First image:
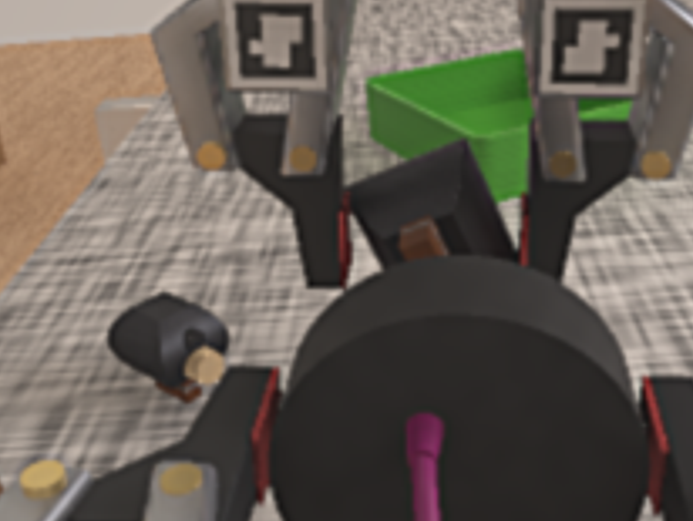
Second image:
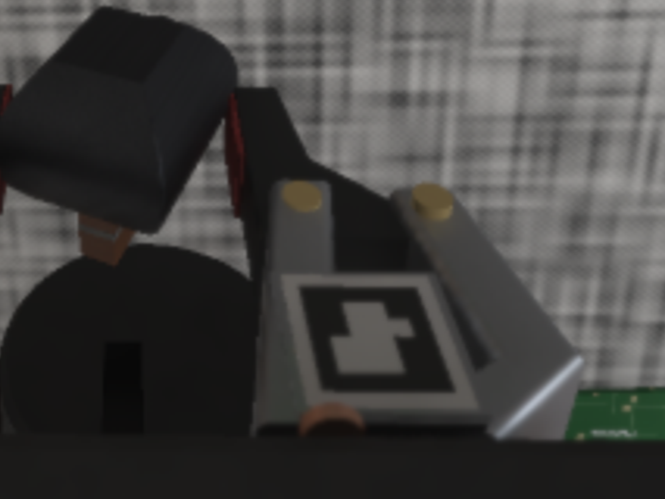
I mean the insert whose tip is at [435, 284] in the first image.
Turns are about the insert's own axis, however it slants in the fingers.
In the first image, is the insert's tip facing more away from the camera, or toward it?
toward
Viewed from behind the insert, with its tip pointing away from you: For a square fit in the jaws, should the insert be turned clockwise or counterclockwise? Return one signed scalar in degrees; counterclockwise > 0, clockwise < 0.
24.2
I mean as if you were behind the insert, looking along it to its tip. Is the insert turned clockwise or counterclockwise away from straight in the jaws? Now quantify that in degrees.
24.2 degrees clockwise
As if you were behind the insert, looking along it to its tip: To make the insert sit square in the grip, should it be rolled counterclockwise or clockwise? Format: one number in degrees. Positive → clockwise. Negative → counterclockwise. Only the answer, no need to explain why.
-24.2
